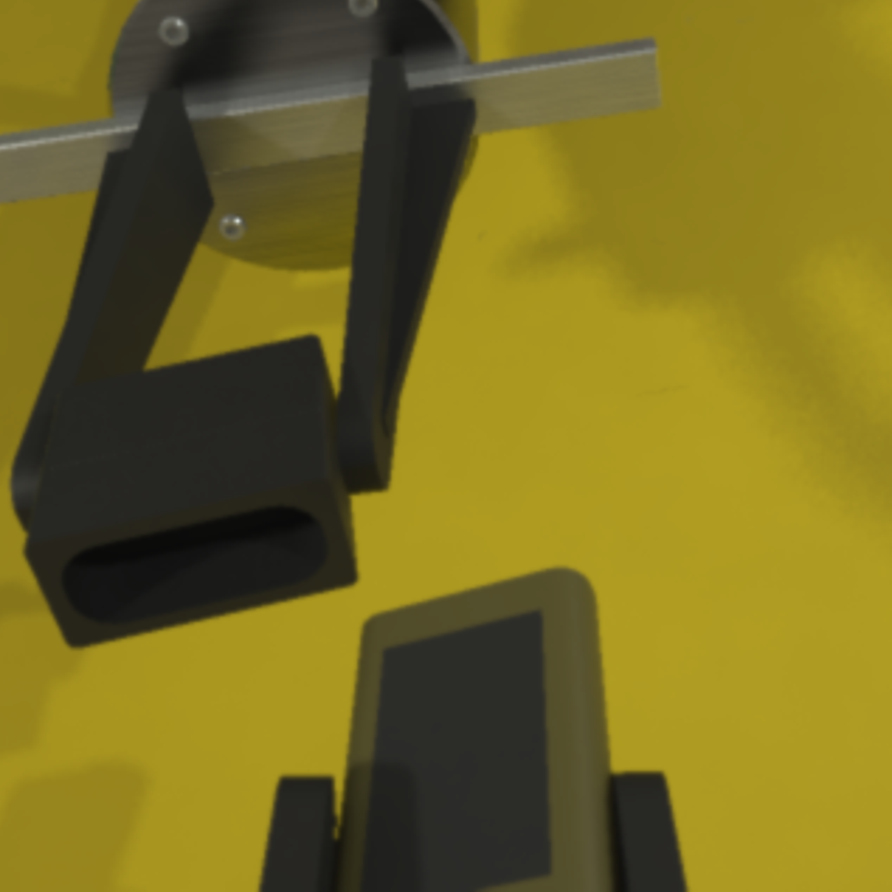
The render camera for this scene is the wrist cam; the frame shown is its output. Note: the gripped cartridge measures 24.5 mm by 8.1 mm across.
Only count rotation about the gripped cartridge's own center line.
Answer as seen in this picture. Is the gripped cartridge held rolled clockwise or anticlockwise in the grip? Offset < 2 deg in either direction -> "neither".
Anticlockwise
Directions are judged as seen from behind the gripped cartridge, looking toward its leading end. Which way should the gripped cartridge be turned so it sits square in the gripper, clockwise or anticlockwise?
Clockwise
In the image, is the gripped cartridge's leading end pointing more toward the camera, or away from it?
Away
